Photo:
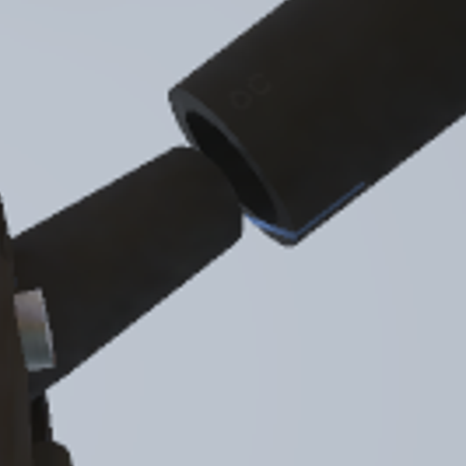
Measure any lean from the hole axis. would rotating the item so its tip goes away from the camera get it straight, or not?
no
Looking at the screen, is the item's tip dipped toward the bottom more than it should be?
Yes
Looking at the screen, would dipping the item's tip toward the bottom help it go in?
No
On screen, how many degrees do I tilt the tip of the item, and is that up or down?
3°, up
